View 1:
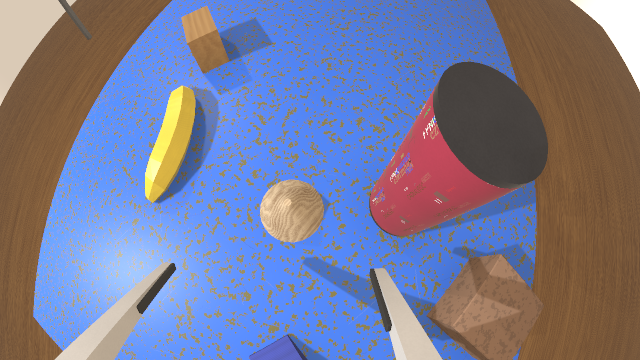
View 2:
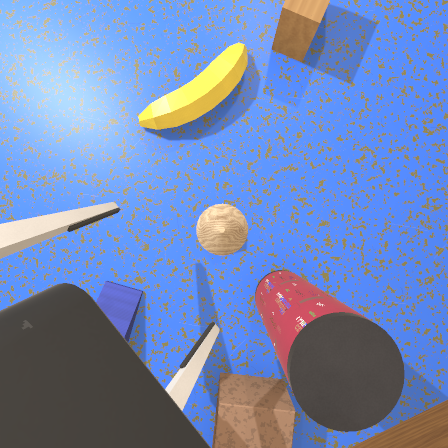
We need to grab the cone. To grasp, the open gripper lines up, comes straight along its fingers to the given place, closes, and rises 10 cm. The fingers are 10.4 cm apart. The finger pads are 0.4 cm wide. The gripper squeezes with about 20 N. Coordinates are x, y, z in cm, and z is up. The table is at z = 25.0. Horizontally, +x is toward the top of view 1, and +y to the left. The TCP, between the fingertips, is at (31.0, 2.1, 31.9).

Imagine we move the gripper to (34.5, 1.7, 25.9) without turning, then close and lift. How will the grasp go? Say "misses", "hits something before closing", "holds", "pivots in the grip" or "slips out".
slips out
